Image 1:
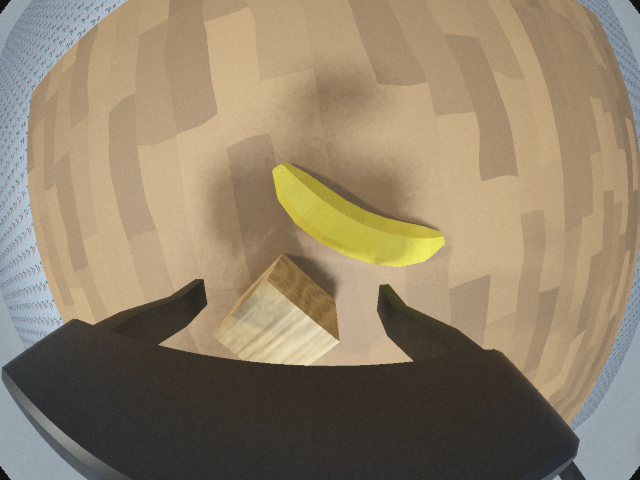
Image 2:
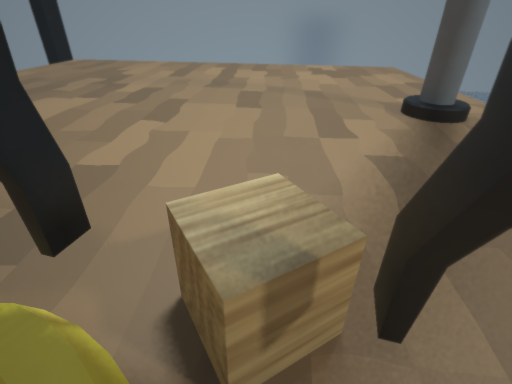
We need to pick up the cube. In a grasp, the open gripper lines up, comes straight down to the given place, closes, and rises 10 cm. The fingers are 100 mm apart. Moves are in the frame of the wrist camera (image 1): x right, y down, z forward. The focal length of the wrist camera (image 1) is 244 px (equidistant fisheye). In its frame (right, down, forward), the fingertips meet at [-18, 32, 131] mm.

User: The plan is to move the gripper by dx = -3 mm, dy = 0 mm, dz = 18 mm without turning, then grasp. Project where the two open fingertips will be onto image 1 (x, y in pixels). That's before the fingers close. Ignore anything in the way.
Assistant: [212, 286] and [366, 291]

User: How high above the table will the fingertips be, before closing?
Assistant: 34 mm

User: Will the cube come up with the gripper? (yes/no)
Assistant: no

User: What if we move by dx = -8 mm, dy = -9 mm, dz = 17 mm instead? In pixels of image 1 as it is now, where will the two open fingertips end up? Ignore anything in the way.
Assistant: [205, 273] and [359, 278]

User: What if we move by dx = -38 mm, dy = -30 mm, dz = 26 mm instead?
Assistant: [175, 240] and [311, 242]

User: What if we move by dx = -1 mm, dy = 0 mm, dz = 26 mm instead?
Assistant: [220, 284] and [367, 288]

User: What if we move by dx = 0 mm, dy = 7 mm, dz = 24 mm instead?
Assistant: [221, 295] and [369, 300]

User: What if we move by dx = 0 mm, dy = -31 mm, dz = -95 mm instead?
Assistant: [56, 238] and [501, 244]

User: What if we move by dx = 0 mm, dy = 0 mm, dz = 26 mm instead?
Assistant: [222, 284] and [368, 288]

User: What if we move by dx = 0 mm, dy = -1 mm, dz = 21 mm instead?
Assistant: [219, 284] and [370, 288]
